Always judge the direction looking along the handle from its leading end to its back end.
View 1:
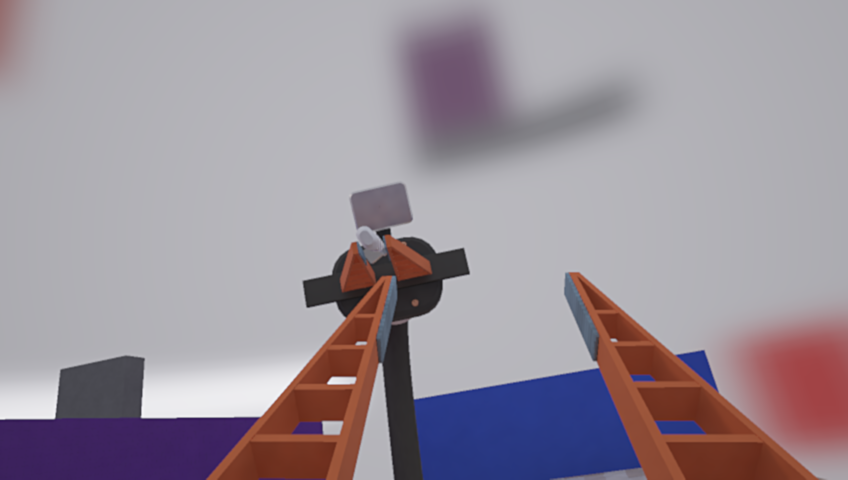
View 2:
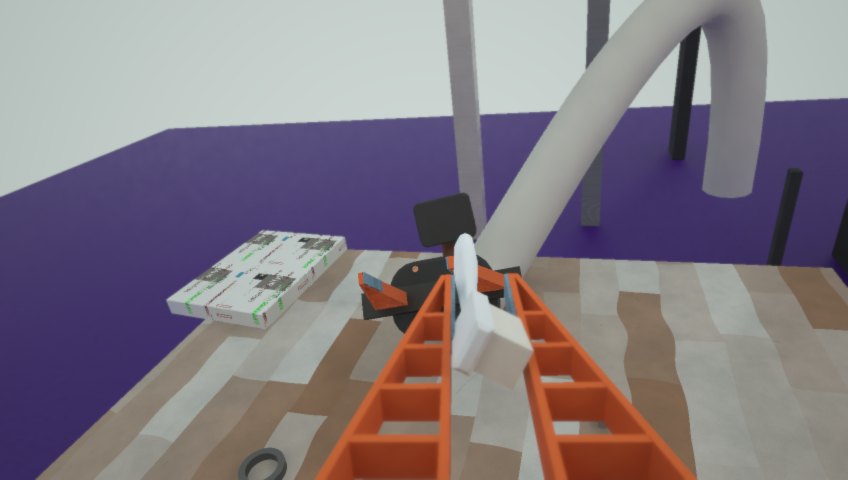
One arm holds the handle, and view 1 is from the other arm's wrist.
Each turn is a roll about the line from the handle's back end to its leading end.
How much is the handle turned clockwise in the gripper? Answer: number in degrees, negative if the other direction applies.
-28
